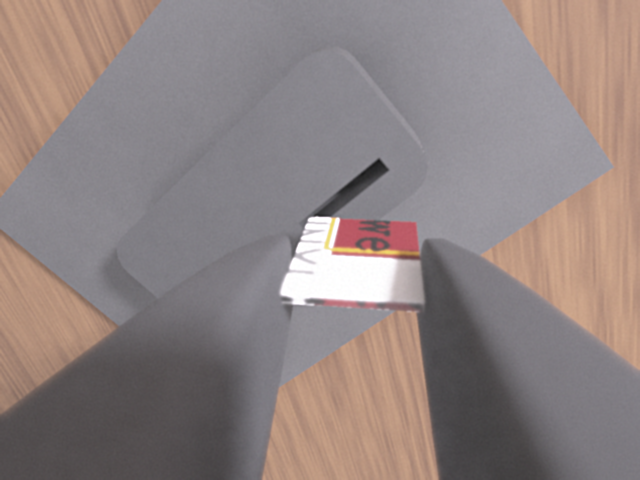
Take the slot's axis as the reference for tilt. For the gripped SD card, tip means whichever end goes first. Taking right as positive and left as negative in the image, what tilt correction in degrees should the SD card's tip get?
-3°
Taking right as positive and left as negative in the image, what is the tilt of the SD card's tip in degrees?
3°
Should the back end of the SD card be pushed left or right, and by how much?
Right, 3°
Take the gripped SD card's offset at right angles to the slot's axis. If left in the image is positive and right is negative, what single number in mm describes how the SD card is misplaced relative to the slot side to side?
-5.0 mm
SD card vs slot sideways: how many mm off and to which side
5.0 mm, right
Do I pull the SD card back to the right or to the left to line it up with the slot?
left
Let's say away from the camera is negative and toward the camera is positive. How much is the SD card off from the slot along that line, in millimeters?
-2.5 mm
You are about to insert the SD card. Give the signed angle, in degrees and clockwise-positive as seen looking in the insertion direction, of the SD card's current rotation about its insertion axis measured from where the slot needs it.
+41°
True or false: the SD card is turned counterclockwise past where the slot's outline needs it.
False
